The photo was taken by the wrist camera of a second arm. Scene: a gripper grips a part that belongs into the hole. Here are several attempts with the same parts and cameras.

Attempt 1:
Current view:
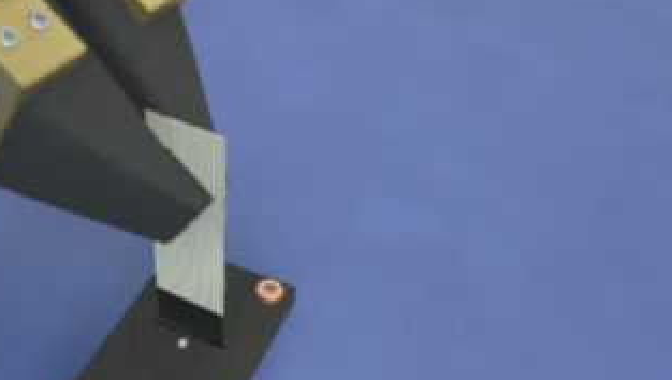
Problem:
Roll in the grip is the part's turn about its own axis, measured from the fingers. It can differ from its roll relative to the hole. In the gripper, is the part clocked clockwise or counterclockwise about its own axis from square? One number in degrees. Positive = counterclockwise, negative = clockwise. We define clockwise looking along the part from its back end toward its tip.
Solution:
0

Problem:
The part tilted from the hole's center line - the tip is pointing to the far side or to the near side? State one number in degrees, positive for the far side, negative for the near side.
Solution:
-5

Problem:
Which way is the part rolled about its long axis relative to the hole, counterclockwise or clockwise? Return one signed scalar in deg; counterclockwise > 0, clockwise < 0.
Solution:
-8

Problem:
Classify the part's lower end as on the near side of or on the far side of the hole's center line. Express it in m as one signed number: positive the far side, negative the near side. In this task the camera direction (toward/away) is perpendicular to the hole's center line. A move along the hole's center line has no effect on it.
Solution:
0.000

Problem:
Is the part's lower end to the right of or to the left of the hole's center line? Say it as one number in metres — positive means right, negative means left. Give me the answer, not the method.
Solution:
0.000

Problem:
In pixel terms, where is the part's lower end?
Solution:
x=190, y=330

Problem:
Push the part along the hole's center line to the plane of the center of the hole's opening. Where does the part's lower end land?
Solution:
x=190, y=333

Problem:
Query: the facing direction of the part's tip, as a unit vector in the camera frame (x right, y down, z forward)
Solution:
[0.02, 0.71, 0.71]

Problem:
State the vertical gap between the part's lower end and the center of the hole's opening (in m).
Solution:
0.001

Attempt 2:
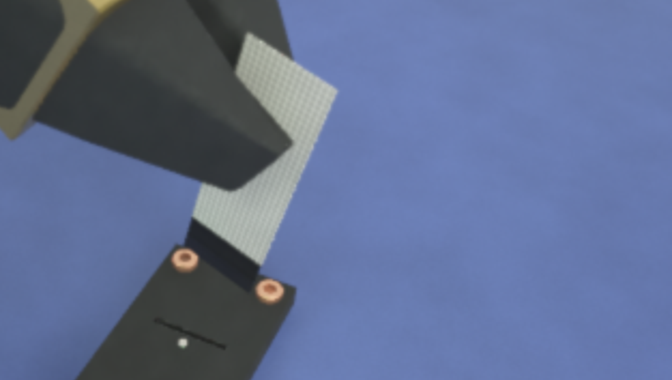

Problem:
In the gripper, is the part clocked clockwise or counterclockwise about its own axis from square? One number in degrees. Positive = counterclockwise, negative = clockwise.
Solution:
-4

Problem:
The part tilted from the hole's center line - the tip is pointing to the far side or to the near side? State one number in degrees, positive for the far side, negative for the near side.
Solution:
5

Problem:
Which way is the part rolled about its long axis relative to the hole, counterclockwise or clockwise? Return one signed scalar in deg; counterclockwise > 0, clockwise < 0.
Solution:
-10

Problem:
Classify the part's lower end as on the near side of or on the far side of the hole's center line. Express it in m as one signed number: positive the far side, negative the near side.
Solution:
0.001

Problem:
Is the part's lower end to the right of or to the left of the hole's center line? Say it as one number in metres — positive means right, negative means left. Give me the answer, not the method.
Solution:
0.006

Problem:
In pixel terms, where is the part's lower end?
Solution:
x=216, y=268

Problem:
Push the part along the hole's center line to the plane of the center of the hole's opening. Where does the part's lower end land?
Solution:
x=212, y=330

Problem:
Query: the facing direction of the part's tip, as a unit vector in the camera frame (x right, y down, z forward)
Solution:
[-0.20, 0.56, 0.81]

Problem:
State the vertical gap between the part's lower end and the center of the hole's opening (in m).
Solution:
0.022

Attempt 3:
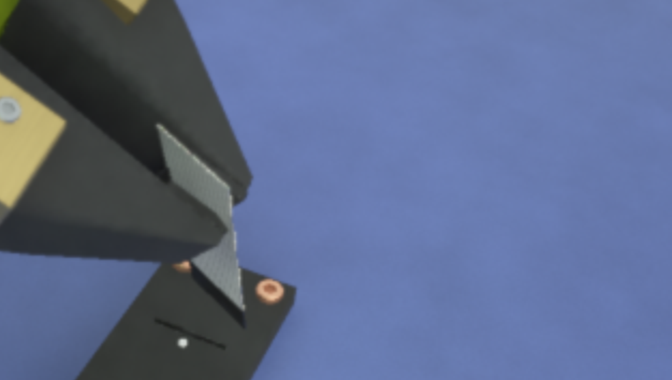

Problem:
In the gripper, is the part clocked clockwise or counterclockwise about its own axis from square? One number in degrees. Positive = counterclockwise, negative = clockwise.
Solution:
-24

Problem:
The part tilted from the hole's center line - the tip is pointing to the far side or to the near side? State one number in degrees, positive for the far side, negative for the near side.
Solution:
15

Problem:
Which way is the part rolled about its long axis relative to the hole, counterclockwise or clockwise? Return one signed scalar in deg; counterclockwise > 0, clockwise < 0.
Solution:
-24

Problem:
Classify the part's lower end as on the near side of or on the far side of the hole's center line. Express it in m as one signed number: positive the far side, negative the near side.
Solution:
0.001

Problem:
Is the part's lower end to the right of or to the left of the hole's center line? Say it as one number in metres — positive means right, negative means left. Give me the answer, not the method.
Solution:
0.007

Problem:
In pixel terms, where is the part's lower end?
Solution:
x=218, y=303

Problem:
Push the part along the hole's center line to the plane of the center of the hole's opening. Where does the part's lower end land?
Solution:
x=216, y=331

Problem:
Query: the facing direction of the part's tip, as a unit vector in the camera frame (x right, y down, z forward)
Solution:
[0.11, 0.42, 0.90]

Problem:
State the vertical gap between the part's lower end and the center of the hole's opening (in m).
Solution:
0.010

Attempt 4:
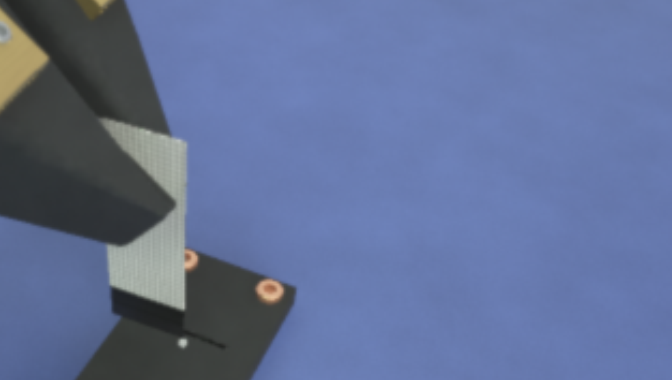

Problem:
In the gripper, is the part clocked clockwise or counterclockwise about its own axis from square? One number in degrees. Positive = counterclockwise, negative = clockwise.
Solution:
0

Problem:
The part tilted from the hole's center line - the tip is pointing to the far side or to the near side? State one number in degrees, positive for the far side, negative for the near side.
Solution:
0

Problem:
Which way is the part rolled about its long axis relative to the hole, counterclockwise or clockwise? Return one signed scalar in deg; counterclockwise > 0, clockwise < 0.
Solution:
3

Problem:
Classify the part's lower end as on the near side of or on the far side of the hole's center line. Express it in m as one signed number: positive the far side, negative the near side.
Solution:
0.000

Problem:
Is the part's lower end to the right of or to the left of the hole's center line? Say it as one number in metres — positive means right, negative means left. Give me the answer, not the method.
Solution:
-0.010

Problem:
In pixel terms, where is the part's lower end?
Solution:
x=147, y=325

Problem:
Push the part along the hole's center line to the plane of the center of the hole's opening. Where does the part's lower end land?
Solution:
x=147, y=334

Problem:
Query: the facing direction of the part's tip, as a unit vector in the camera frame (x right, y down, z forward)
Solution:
[-0.02, 0.64, 0.77]

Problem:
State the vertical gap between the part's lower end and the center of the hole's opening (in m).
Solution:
0.003

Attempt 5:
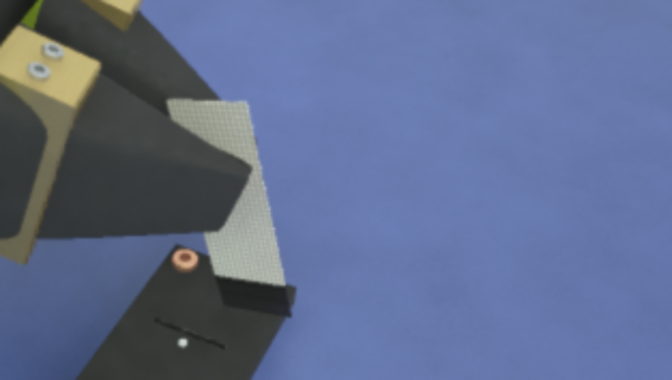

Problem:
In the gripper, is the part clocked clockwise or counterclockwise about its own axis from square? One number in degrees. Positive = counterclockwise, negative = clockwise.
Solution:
-19

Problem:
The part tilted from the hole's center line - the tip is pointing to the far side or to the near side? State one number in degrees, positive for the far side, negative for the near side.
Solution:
-8

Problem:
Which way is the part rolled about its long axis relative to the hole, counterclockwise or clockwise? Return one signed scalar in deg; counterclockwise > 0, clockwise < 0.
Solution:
-2

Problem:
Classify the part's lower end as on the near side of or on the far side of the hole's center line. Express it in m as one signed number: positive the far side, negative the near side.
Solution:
0.006

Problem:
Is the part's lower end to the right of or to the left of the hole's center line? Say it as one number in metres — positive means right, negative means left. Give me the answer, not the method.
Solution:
0.016

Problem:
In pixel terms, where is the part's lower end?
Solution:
x=257, y=311

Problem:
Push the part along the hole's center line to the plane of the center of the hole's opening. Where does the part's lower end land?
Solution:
x=256, y=318

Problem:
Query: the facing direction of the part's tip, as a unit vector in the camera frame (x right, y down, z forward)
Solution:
[0.24, 0.73, 0.64]

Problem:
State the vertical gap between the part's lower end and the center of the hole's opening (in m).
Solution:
0.003

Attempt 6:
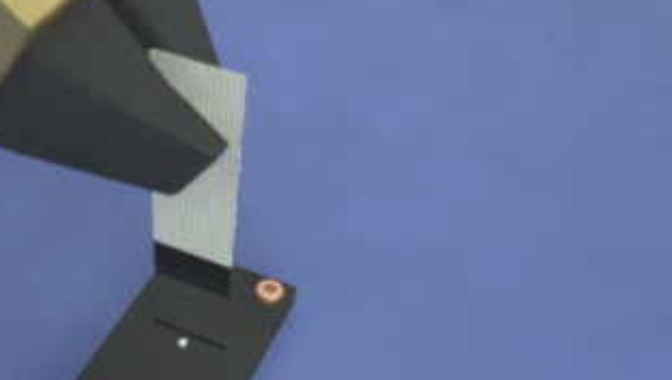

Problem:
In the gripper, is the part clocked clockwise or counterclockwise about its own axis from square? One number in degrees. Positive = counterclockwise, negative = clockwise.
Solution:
0

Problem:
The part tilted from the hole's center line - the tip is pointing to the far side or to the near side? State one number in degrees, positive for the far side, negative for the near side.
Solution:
0

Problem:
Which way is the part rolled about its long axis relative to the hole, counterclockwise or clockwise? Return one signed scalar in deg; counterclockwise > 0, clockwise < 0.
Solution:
0

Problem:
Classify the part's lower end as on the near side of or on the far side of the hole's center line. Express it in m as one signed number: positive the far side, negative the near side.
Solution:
0.000

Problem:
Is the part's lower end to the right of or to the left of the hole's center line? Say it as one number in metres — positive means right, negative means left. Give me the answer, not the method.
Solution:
0.000

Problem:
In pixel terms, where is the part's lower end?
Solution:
x=191, y=284

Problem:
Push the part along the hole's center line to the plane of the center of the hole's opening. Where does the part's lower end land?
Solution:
x=189, y=333

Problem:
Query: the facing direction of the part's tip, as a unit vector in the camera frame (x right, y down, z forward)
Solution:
[-0.02, 0.64, 0.77]

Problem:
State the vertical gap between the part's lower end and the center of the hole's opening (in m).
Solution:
0.017

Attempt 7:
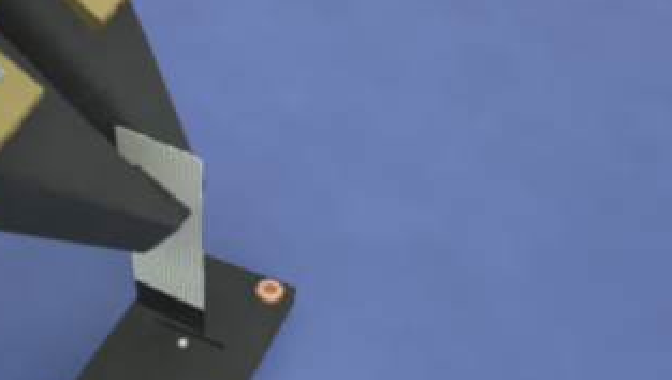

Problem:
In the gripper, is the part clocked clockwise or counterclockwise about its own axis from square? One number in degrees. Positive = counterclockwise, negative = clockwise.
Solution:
-4

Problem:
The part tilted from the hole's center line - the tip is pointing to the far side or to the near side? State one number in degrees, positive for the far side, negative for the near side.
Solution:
5

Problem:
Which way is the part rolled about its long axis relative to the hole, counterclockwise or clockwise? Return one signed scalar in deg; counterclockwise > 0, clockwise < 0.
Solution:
-4

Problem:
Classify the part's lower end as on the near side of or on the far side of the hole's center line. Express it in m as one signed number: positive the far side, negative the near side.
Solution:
0.003

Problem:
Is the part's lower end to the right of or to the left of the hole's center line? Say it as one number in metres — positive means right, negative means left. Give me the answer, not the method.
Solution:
-0.005

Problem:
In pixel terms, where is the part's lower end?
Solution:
x=171, y=318

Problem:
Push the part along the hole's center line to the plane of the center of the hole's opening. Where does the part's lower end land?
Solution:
x=171, y=324

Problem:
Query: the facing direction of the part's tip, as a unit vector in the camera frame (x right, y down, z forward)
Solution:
[0.02, 0.57, 0.82]

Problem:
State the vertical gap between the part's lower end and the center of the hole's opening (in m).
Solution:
0.002

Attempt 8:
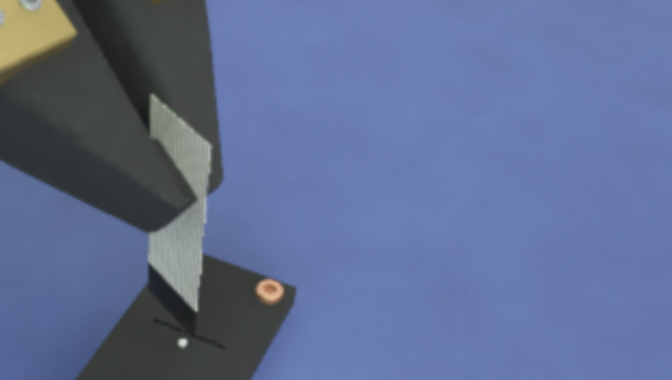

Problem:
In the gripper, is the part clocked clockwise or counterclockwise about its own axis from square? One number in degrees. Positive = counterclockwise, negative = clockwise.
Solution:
-8

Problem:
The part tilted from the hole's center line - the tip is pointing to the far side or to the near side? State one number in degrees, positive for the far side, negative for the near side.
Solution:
1

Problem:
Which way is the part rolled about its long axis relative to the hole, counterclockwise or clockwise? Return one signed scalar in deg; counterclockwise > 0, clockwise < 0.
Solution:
-27

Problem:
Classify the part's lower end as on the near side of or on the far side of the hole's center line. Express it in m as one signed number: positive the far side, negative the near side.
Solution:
0.002

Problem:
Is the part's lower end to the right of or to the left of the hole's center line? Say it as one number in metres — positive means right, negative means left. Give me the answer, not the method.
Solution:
-0.005

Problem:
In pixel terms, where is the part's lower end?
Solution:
x=170, y=313

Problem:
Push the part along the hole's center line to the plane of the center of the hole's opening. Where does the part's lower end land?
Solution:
x=170, y=325

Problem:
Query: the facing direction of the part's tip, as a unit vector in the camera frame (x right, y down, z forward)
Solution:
[-0.05, 0.62, 0.78]

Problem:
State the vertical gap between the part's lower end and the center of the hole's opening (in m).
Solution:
0.004
